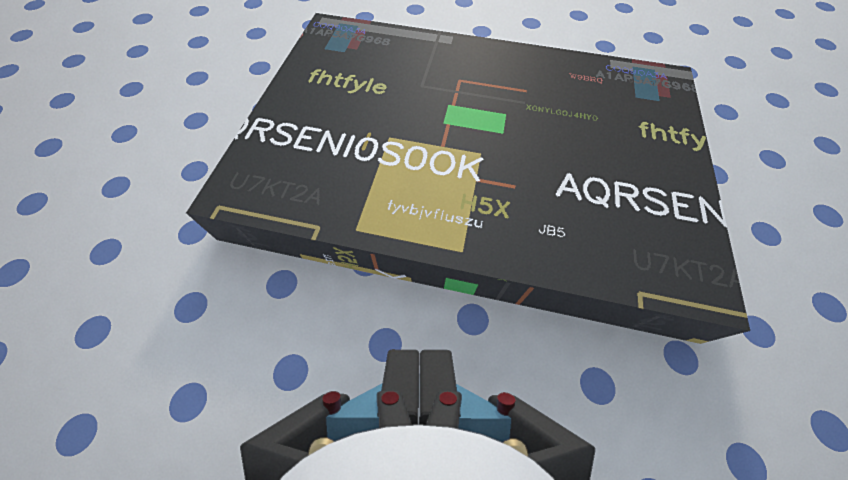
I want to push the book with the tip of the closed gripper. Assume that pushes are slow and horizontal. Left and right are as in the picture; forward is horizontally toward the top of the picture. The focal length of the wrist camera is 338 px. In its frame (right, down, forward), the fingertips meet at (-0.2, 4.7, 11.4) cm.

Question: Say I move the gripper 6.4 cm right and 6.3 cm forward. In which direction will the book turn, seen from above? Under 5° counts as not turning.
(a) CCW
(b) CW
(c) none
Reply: a

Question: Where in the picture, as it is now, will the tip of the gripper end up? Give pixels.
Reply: (569, 220)
